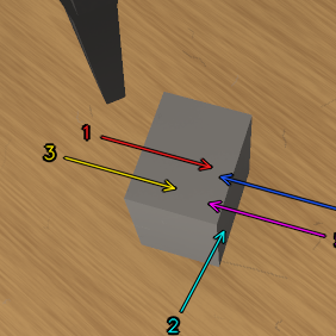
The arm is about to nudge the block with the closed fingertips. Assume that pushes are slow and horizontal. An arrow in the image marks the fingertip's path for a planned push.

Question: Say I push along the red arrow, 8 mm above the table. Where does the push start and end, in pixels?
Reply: From (102, 137) to (210, 167)

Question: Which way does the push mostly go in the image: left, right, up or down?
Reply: right

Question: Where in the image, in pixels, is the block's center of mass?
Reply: (193, 184)

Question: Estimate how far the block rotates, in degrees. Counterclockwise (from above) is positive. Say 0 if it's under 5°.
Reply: -49
